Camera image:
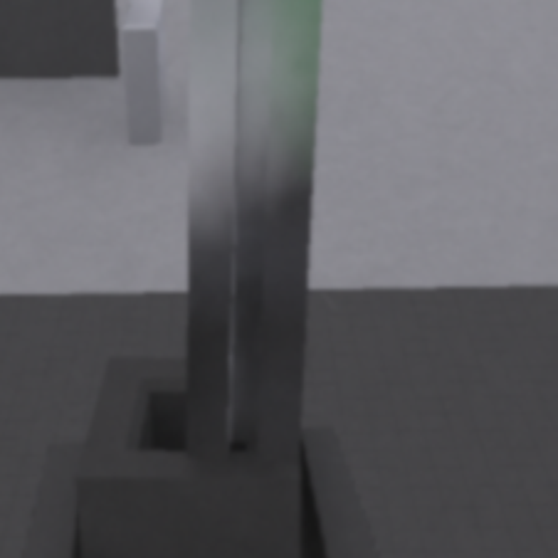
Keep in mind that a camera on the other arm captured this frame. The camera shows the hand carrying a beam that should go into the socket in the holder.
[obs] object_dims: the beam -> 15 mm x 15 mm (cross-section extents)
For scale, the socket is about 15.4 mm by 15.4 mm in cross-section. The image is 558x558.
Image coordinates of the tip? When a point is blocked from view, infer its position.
(246, 428)
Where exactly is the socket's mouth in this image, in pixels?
(195, 412)
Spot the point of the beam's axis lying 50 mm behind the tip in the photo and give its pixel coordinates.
(256, 80)
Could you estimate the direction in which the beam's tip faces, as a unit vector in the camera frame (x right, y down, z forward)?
[-0.02, 0.94, 0.33]
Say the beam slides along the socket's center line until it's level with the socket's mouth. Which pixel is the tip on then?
(246, 440)
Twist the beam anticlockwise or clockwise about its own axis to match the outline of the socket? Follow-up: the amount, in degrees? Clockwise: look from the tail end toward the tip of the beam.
anticlockwise, 2.1 degrees
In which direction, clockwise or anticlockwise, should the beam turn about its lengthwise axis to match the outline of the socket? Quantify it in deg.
anticlockwise, 2.1 degrees
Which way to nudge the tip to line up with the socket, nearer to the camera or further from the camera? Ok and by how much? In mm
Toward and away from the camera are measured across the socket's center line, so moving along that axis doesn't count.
further, 7.1 mm
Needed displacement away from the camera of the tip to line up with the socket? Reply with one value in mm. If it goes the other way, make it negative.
7.1
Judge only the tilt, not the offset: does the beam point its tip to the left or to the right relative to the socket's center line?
left
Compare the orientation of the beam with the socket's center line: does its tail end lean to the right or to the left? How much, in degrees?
right, 2.3 degrees
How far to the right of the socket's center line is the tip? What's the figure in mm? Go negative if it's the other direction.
7.1
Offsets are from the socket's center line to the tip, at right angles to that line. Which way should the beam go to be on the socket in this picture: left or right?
left
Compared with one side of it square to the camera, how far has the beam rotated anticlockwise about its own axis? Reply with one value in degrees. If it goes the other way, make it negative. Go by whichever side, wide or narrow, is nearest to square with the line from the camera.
-2.9
